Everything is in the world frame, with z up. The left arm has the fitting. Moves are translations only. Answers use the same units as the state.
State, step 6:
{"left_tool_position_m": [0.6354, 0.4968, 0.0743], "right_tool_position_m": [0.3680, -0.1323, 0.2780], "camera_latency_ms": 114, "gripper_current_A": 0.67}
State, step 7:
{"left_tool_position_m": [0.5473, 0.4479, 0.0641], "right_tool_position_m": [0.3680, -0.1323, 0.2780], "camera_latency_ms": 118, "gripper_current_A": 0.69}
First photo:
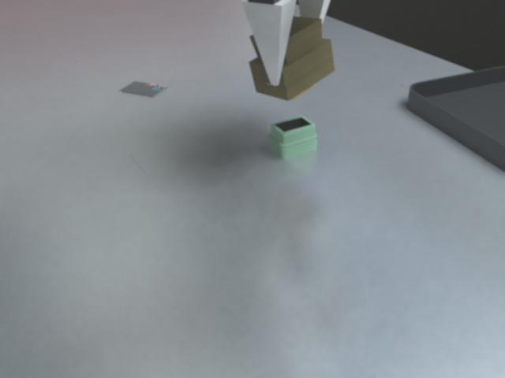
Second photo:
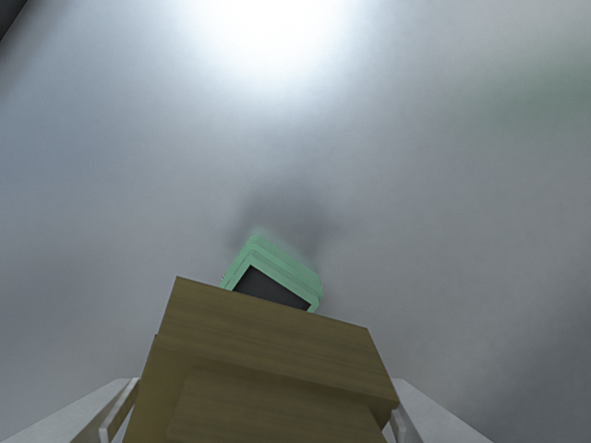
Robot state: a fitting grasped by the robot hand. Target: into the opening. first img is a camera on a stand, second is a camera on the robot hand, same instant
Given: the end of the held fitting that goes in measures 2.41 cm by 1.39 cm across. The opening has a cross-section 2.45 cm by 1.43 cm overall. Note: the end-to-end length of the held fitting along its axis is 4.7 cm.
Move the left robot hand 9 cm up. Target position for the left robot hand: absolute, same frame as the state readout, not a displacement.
[0.5473, 0.4479, 0.1541]

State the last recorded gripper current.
0.69 A

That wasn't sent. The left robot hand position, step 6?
[0.6354, 0.4968, 0.0743]
